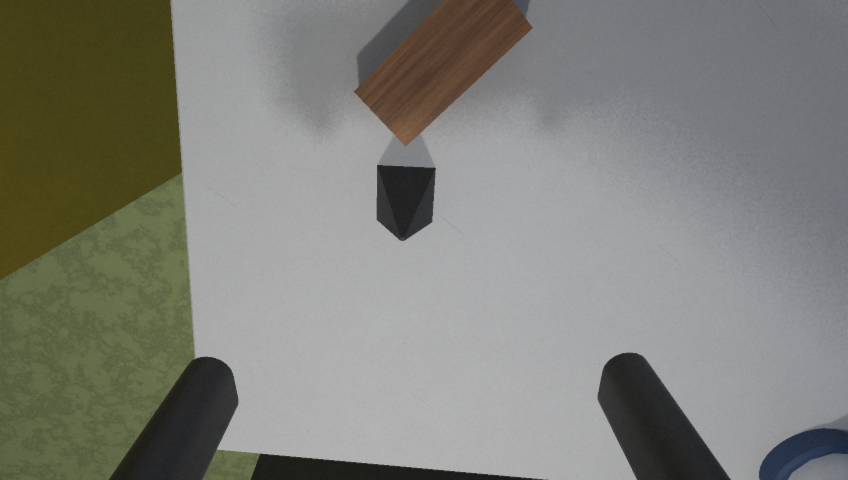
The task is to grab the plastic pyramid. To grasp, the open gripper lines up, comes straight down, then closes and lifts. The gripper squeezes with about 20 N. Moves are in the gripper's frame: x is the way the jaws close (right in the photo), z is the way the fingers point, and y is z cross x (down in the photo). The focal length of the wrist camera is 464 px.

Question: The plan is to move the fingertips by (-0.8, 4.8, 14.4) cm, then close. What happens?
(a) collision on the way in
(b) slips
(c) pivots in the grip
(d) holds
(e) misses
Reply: e

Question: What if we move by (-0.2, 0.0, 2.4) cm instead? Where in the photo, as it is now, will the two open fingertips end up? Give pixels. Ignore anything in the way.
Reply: (256, 336) and (568, 333)

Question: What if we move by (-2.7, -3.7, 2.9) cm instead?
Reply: (162, 229) and (500, 227)
